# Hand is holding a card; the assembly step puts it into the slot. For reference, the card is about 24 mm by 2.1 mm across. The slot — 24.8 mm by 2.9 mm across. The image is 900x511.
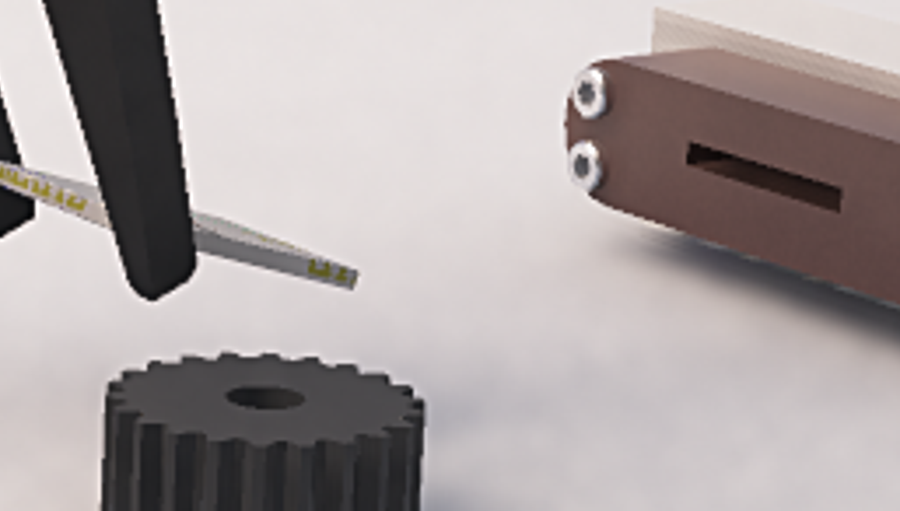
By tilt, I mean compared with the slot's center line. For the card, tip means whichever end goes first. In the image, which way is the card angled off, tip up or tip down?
Tip down
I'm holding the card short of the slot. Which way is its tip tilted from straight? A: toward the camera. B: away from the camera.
B
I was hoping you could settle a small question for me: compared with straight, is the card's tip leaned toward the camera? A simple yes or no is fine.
No
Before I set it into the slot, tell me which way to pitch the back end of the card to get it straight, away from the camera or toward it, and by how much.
Away from the camera by 5°
